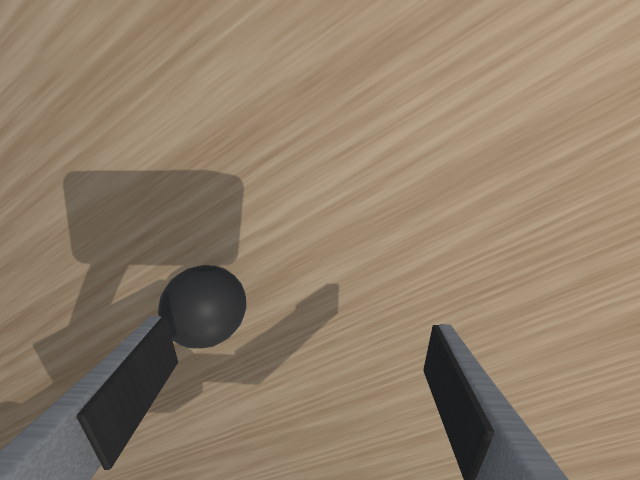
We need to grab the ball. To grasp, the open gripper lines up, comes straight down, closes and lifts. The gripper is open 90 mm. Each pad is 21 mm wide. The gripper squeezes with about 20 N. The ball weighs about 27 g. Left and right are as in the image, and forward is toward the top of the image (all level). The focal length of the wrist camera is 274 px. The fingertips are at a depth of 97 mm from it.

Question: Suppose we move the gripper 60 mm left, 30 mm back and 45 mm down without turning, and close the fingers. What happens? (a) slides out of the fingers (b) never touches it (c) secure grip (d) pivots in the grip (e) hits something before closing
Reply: c

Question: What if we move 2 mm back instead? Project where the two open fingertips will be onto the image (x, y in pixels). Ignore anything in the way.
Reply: (174, 343) and (426, 351)

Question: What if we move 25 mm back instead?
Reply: (186, 389) and (417, 397)
